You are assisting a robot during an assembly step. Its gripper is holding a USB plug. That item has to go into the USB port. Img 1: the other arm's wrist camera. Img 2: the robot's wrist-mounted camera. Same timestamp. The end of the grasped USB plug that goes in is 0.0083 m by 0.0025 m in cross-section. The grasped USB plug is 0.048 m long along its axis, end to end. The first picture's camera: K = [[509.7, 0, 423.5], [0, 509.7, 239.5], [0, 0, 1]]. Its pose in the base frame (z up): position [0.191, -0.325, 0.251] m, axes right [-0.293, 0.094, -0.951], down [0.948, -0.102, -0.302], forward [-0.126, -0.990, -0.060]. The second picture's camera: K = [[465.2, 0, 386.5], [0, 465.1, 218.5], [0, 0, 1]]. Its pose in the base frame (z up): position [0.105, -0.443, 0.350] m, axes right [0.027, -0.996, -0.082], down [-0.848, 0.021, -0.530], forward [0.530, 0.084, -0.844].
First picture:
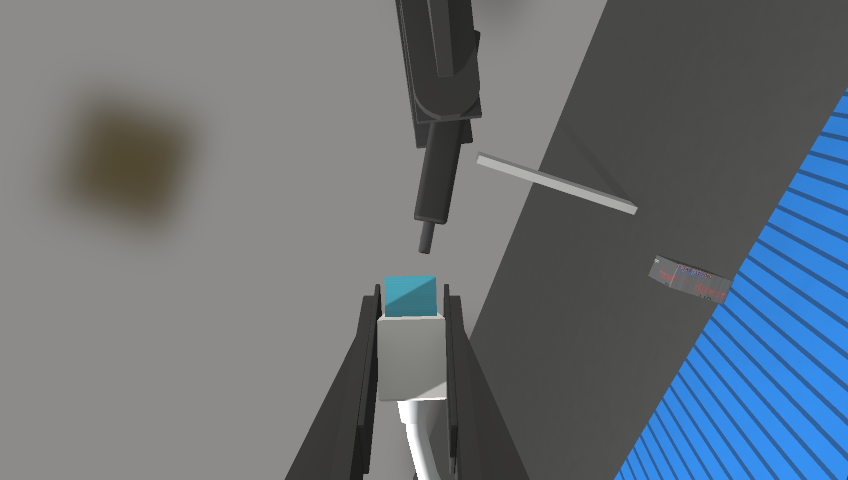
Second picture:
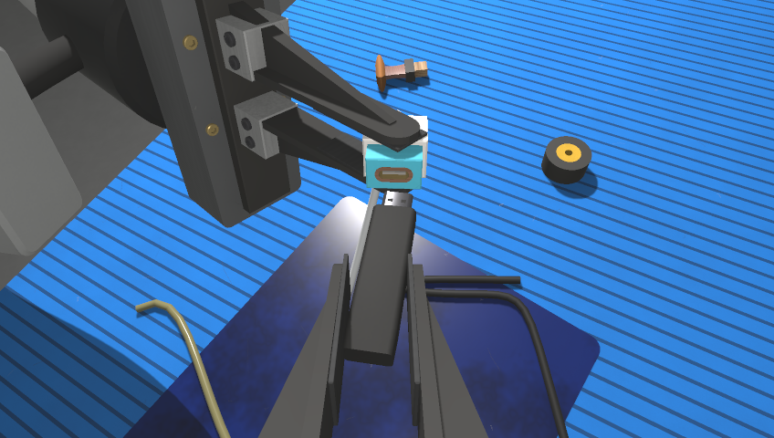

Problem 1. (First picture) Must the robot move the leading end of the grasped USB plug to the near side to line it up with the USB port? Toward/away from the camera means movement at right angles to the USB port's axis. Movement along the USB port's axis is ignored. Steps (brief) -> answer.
The first picture: leading end at (423, 253), USB port at (410, 277)
The second picture: leading end at (398, 194), USB port at (393, 174)
Let g be the gap along the axis, d the offset away from the first picture's camera, and s the offset to the right in the first picture
s ≈ 3.0 mm
In the first picture it looks 5.2 mm out along the axis: 1.0 g - 0.03 d = 5.2
In the second picture it looks 1.8 mm across the axis (right is positive): 1.0 d + 0.04 s = 1.8
Solving: g = 5.3 mm, d = 1.7 mm
Answer: Yes
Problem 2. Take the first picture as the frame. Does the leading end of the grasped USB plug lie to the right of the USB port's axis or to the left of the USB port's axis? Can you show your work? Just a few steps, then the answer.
Leading end at (423, 253), USB port at (410, 277)
Gap along the axis ≈ 5.3 mm
Pushed straight in, it lands at (424, 277)
Its miss has a component of 14.0 px right
Scale that way ≈ 4.61 px/mm
Offset = 14.0 / 4.61 = 3.0 mm
Answer: Right
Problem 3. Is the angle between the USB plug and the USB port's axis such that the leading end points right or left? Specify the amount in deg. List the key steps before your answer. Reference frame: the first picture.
Leading end at (423, 253)
20 mm back along its center line: (440, 163)
If it were straight, that would be at (421, 163)
The difference has a component of 18.2 px right
At about 4.52 px/mm, that's 18.2 / 4.52 = 4.0 mm
Its tail end leans asin(4.0 / 20) = 12° that way, so its leading end points left
Answer: 12 degrees left
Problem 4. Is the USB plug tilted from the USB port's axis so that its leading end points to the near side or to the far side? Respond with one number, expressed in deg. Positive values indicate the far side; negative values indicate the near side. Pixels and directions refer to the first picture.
6
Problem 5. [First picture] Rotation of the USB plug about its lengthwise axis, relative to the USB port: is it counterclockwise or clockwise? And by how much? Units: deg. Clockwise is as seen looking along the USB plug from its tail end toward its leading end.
0 degrees
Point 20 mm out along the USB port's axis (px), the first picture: (408, 185)
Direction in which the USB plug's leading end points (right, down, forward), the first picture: [-0.18, 0.98, 0.00]
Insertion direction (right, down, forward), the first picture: [0.02, 0.99, -0.10]
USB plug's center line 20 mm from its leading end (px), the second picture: (387, 252)
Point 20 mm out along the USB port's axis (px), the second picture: (390, 219)
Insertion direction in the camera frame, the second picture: [0.05, -0.64, 0.77]
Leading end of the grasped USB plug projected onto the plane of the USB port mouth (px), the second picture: (399, 183)
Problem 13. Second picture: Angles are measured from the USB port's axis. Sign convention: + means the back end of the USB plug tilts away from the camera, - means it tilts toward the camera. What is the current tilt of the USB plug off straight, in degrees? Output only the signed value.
+12
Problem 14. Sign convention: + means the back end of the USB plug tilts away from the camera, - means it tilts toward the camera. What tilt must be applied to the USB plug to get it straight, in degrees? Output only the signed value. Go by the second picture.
-12
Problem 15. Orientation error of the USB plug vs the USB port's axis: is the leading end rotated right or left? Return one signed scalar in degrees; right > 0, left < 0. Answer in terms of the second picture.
6
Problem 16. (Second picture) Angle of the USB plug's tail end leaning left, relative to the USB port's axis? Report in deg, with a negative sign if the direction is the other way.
6
